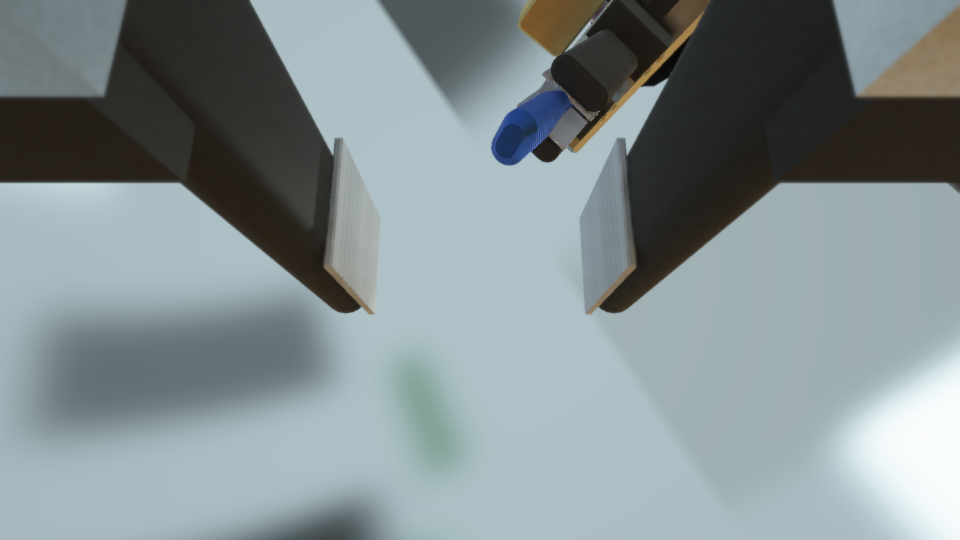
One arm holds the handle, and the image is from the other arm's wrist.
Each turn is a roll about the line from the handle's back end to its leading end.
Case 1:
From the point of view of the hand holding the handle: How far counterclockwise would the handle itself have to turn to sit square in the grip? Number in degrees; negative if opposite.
10
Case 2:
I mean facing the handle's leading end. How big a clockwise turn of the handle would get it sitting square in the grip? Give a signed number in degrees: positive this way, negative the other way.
10
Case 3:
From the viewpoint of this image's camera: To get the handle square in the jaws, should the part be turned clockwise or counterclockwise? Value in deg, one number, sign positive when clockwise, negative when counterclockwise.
10
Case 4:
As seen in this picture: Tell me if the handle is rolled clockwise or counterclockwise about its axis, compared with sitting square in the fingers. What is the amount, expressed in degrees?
10 deg counterclockwise
